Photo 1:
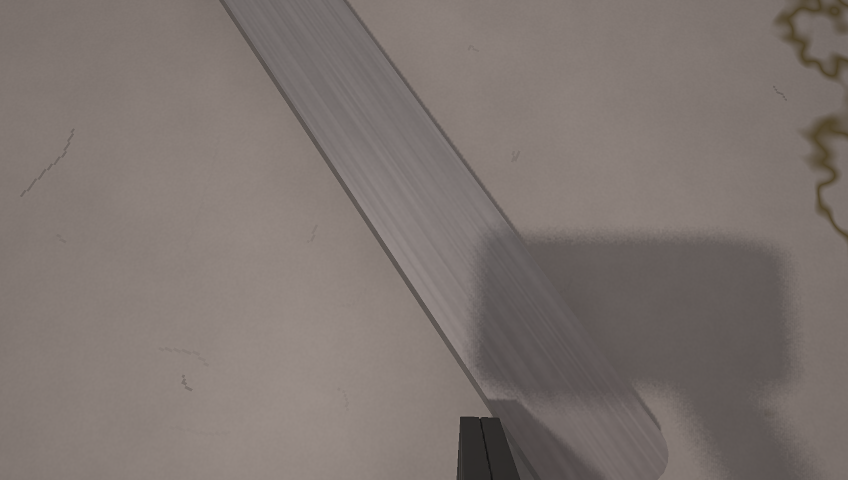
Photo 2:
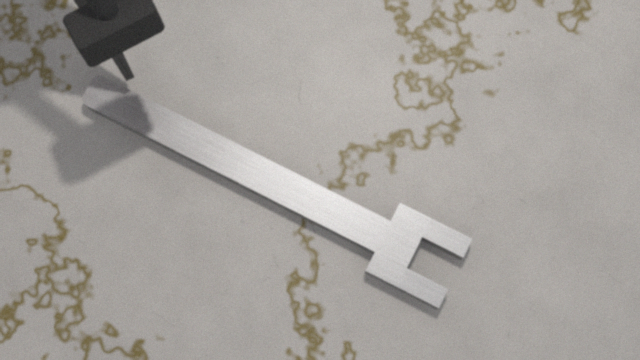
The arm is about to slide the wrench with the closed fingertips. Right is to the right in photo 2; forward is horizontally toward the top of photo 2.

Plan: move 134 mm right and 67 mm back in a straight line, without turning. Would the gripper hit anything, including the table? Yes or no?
No
